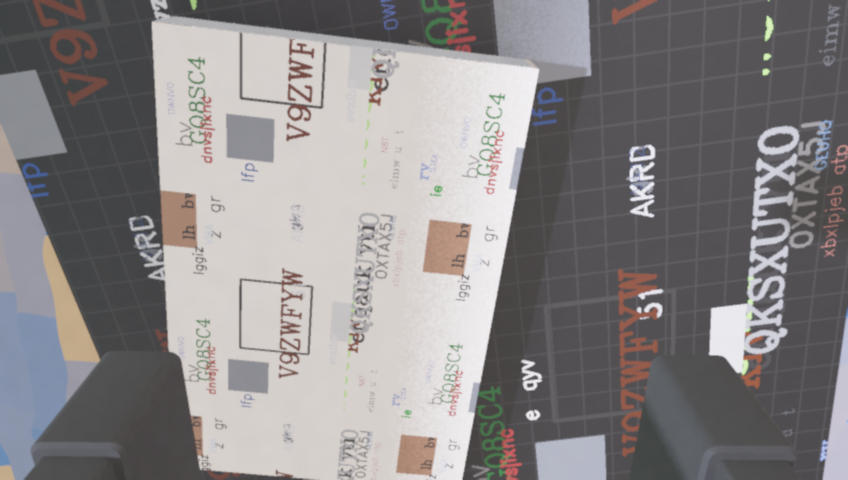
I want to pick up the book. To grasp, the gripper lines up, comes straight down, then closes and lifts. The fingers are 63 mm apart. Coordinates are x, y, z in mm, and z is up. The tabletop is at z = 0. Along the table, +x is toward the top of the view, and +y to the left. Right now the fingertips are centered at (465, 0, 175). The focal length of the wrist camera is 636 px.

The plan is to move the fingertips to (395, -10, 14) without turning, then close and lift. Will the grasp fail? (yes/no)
yes
